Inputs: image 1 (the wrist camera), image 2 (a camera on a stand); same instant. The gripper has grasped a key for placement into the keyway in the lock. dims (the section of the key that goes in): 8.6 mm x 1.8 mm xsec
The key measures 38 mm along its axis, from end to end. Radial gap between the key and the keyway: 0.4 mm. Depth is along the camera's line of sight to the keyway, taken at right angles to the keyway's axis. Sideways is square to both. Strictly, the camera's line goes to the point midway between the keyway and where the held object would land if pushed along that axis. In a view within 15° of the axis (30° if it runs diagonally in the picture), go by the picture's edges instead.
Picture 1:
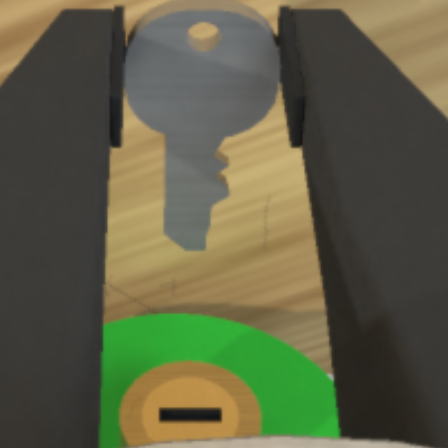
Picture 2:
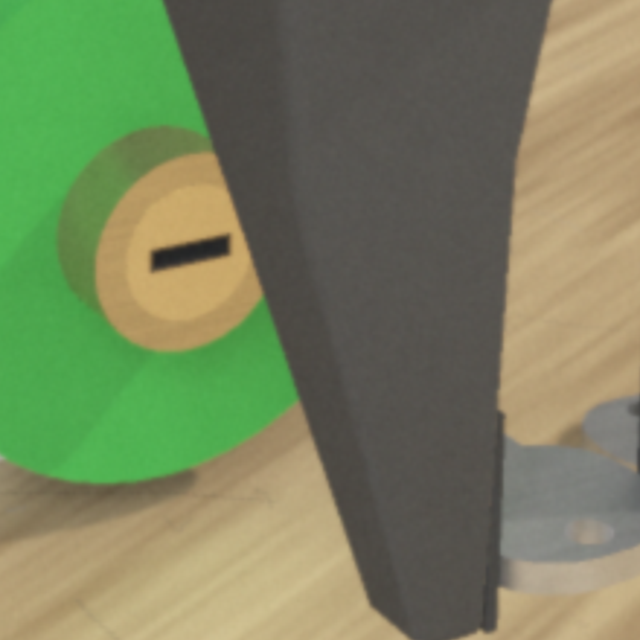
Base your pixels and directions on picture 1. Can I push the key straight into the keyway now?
Yes. It's lined up and straight, so slide it straight in.

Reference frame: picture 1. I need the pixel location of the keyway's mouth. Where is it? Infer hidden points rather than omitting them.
(190, 415)

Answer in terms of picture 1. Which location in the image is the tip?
(195, 246)

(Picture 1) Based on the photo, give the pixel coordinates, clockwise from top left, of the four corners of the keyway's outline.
(159, 408), (221, 408), (222, 422), (159, 422)

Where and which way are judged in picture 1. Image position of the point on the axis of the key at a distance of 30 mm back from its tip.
(202, 59)

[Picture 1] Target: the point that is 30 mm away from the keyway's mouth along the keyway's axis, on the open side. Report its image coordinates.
(194, 267)

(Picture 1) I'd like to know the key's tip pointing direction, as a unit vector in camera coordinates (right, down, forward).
[-0.01, 0.84, 0.54]

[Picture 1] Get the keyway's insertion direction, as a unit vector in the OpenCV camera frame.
[0.00, 0.84, 0.54]

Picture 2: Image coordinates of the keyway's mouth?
(190, 252)

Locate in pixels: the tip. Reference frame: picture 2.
(366, 380)

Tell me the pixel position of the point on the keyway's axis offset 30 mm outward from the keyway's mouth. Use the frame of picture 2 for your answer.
(343, 365)

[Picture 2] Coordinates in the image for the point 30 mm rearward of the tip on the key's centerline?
(558, 525)

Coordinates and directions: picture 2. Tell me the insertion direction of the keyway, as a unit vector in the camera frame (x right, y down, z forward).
[-0.52, -0.26, 0.81]

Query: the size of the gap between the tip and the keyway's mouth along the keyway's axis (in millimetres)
34.0 mm

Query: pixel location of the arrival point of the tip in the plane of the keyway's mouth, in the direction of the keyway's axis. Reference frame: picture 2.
(190, 251)

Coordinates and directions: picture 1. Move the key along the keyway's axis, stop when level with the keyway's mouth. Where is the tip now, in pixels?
(190, 415)
